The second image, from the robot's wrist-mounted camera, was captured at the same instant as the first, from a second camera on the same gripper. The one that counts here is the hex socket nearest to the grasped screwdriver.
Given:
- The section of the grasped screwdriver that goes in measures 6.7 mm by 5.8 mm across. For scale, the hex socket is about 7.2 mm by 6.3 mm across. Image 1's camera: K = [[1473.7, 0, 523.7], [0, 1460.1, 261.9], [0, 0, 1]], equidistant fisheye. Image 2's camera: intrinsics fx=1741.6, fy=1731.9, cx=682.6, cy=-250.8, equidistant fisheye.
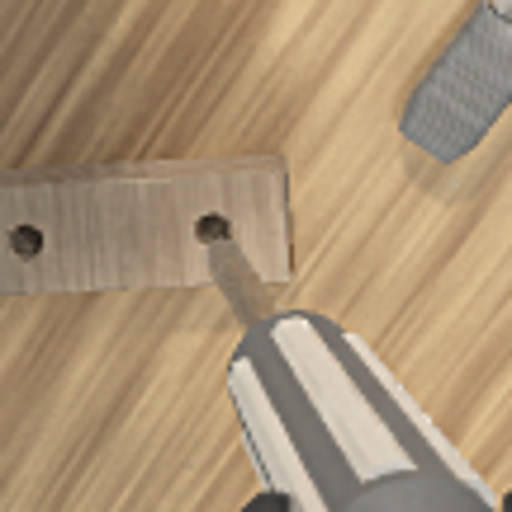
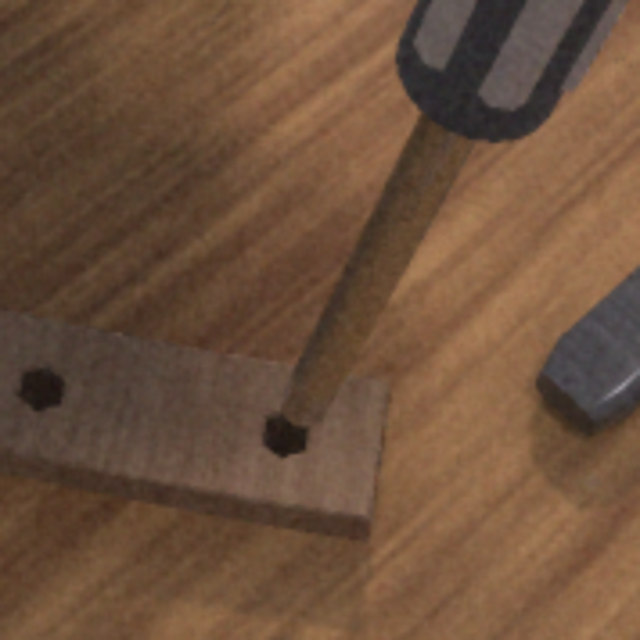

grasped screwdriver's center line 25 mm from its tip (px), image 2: (344, 325)
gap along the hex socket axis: 12.2 mm
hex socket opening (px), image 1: (213, 232)
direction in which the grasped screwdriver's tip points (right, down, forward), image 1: [-0.31, -0.20, 0.93]
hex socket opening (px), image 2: (284, 434)
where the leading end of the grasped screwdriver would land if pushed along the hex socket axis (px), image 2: (303, 437)
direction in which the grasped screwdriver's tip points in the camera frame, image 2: [-0.38, 0.71, 0.59]
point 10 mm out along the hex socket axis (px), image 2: (282, 410)
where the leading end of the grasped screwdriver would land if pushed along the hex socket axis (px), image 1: (227, 231)

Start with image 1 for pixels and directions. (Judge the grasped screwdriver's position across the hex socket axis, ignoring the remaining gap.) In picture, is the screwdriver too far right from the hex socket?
Yes

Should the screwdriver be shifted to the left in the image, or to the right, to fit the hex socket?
It should be shifted to the left.
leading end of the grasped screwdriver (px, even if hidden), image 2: (301, 408)
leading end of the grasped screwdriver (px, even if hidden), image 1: (221, 253)

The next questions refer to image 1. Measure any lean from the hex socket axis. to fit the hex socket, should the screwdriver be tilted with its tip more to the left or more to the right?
right

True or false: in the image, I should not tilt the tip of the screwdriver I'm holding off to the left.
True

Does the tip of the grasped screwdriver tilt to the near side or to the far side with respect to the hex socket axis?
far side

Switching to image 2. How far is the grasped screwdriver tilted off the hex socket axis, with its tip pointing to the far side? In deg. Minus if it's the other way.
-4.7

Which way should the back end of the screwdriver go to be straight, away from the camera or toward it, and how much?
Toward the camera, 4.7 degrees.

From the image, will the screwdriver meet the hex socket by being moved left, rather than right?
Yes

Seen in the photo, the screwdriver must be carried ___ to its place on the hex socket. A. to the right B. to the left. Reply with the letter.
B
